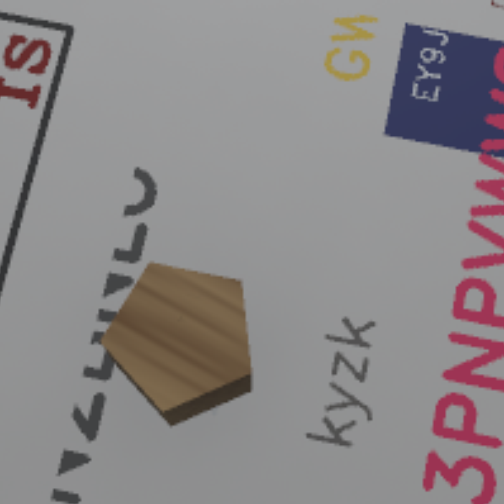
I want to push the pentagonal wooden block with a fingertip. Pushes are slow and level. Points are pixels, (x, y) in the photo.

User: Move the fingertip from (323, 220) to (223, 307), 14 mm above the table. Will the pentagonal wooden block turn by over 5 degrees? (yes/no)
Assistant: no
